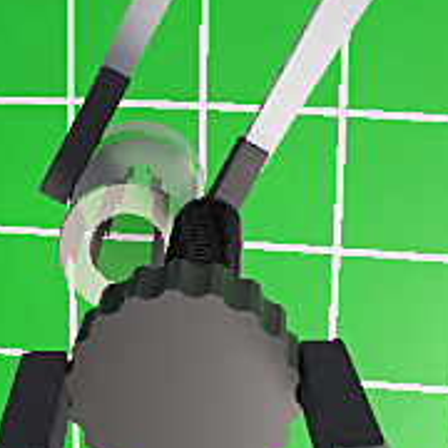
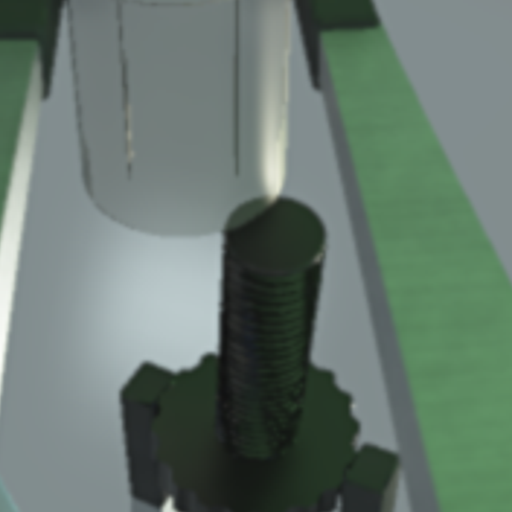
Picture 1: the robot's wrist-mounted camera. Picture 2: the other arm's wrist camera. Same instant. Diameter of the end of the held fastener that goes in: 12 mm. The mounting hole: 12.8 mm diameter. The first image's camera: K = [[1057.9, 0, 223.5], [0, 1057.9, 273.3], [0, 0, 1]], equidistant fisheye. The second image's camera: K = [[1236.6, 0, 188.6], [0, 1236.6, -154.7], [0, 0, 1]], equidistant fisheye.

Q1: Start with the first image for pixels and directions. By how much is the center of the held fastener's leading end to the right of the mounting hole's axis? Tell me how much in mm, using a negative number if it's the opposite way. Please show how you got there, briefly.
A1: Leading end at (208, 228), mounting hole at (127, 249)
Gap along the axis ≈ 1.1 mm
Pushed straight in, it lands at (208, 226)
Its miss has a component of 79.3 px right
Scale that way ≈ 6.02 px/mm
Offset = 79.3 / 6.02 = 13.2 mm
So: 13.2

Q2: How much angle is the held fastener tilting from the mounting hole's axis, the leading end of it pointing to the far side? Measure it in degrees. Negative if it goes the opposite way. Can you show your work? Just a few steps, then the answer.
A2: If it were straight, the held fastener would be seen about 18° from end-on
It's seen about 23° from end-on
Its rear end leans 23 - 18 = 5° to the far side, so its leading end points to the near side
So: -5

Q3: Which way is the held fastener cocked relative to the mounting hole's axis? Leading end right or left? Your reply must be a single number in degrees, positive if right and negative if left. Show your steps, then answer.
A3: Leading end at (208, 228)
50 mm back along its center line: (183, 386)
If it were straight, that would be at (214, 355)
The difference has a component of 27.9 px left
At about 8.24 px/mm, that's 27.9 / 8.24 = 3.4 mm
Its rear end leans asin(3.4 / 50) = 4° that way, so its leading end points right
So: 4

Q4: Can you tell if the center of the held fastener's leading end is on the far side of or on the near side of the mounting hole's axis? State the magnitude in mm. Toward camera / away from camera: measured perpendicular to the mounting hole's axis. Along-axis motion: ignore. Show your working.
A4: The first image: leading end at (208, 228), mounting hole at (127, 249)
The second image: leading end at (275, 232), mounting hole at (183, 168)
Let g be the gap along the axis, d the offset away from the first image's camera, and s the offset to the right in the first image
s ≈ 13.2 mm
In the first image it looks -5.8 mm out along the axis: 0.33 g + 0.94 d - 0.11 s = -5.8
In the second image it looks 7.5 mm out along the axis: 0.74 g - 0.61 d + 0.27 s = 7.5
Solving: g = 1.2 mm, d = -5.0 mm
So: near side, 5.0 mm
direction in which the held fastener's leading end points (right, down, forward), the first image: [0.05, -0.42, 0.91]
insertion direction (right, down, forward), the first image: [-0.03, -0.34, 0.94]
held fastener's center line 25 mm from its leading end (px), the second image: (264, 353)
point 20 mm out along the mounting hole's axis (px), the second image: (187, 284)
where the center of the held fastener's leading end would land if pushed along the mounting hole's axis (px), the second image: (275, 225)

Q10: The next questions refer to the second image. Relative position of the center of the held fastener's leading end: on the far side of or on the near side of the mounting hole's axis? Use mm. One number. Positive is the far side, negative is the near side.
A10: -9.5

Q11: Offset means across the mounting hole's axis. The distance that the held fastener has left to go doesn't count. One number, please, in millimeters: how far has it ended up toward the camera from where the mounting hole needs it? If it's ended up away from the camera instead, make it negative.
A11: +9.5 mm
